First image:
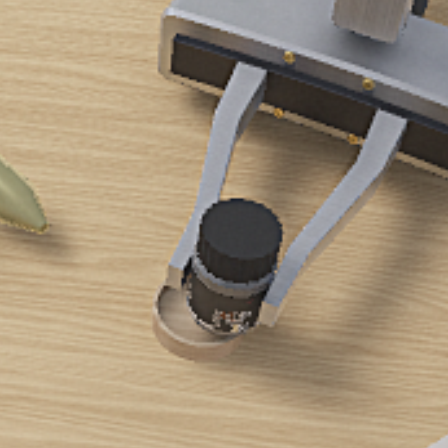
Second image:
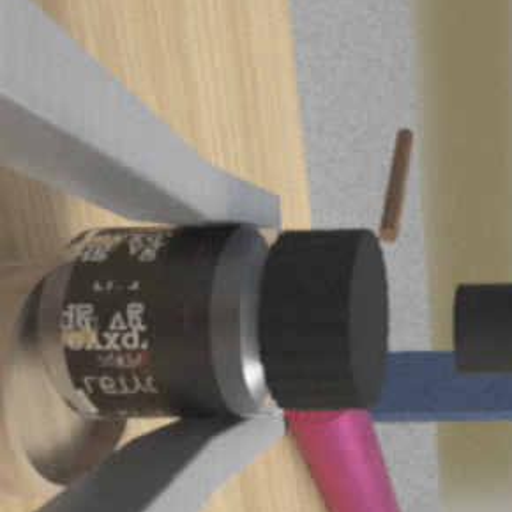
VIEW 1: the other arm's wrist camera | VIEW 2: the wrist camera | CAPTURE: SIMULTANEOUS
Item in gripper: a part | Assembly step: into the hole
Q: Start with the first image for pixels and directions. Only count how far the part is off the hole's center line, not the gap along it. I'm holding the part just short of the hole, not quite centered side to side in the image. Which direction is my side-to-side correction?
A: Leftward.
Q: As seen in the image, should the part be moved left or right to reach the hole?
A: Left
